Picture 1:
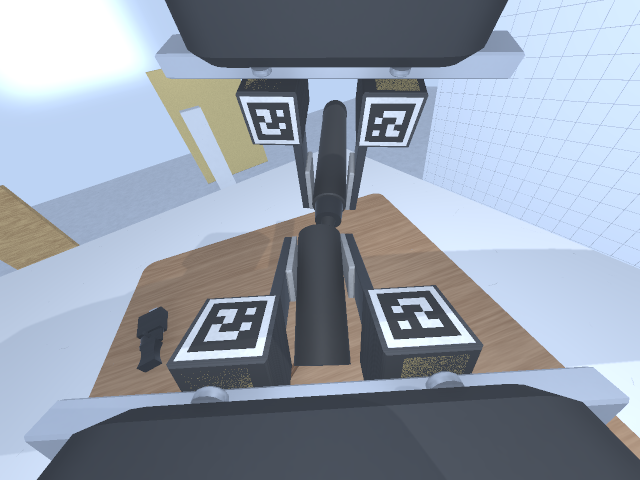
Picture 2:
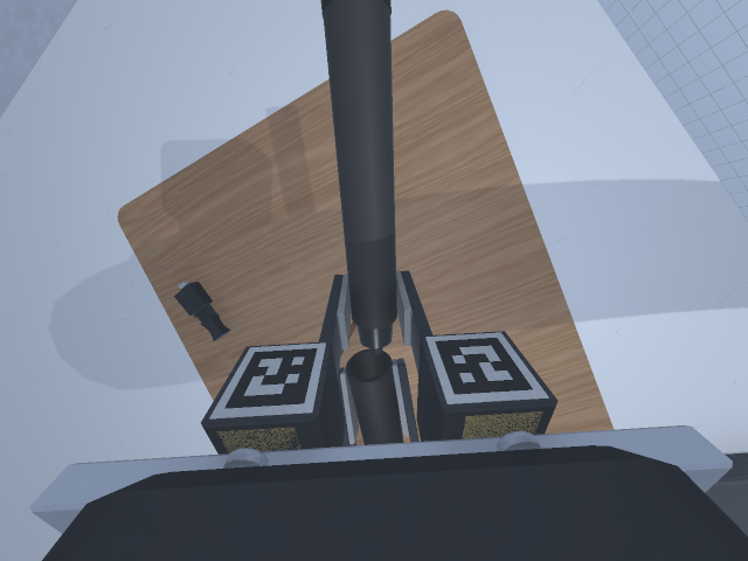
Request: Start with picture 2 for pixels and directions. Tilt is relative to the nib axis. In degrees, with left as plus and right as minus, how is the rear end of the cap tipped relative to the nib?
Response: -5°
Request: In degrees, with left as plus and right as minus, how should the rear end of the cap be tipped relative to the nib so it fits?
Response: +5°
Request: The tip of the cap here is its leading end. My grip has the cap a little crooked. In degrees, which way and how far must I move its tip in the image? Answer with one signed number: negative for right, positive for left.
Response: -5°
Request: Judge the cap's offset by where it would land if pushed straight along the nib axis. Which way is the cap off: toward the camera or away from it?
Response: Toward the camera, 2 mm.
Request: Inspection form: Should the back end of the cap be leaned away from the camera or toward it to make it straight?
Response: The back end should be leaned 3° toward the camera.
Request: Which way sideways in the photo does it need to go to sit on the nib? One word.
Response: right
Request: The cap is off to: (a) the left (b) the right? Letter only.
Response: a
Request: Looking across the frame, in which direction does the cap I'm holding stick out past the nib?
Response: To the left.
